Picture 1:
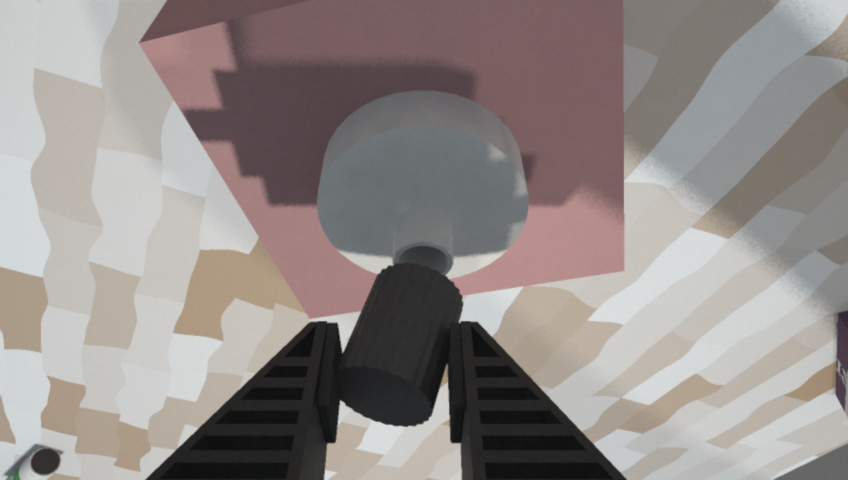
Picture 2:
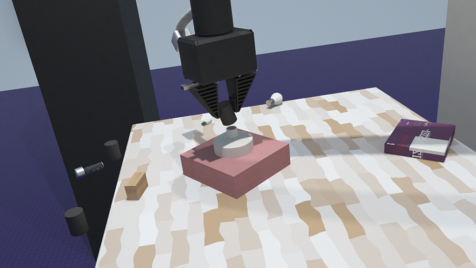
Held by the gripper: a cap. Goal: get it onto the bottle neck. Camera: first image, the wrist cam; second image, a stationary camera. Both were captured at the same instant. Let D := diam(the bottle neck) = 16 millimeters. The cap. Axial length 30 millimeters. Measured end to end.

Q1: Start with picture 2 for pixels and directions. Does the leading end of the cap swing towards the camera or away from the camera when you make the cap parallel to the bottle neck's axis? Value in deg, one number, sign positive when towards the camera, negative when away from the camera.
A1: 7
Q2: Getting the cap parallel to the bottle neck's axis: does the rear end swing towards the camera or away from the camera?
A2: away
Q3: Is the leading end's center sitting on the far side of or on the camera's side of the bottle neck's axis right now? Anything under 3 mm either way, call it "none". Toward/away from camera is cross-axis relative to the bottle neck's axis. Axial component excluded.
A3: none
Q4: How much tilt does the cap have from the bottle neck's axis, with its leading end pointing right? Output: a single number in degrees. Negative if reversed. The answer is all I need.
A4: 14
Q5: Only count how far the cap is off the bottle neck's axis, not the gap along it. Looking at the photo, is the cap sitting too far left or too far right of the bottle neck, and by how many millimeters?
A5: Too far left, 1 mm
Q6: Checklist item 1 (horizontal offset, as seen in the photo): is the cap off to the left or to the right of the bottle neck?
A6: Left
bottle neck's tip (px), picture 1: (423, 263)
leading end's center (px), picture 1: (418, 295)
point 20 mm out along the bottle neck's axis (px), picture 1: (423, 325)
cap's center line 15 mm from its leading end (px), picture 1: (401, 343)
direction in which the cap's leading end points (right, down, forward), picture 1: [0.27, -0.68, 0.68]
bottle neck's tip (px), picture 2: (231, 127)
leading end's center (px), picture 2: (229, 121)
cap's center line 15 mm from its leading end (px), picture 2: (226, 113)
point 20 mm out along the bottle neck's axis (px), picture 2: (229, 115)
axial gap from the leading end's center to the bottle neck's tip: 11 mm
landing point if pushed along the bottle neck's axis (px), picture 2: (230, 128)
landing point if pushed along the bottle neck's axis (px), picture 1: (418, 262)
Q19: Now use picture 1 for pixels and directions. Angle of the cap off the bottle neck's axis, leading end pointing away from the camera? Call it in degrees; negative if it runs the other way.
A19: 1
